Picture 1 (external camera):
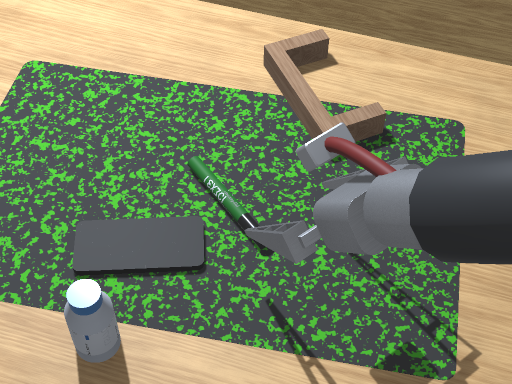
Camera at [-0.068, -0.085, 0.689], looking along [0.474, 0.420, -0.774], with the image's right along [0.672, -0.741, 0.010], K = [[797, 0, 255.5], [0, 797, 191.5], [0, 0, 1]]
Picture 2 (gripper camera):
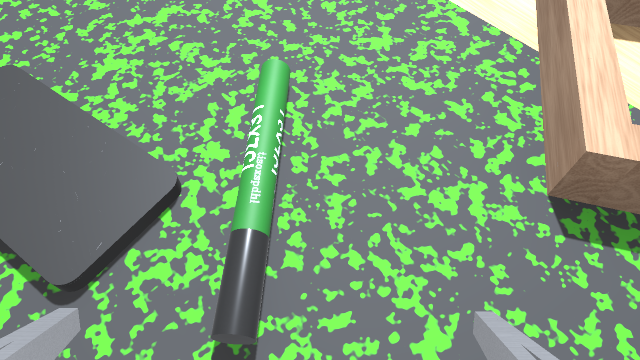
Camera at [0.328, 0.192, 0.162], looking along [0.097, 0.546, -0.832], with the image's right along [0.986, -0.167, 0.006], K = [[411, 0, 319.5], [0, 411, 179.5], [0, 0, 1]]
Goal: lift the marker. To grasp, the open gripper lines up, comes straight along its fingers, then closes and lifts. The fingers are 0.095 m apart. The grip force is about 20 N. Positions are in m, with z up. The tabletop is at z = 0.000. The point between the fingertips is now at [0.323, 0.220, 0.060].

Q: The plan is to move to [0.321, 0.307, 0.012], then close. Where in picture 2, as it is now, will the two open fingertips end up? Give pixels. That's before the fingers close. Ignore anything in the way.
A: [155, 154] and [364, 156]

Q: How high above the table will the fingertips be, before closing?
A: 0.012 m

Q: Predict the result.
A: It's held firmly, and lifts cleanly.

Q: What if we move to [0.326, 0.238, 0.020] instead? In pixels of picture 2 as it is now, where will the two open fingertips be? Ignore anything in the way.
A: [152, 296] and [426, 299]
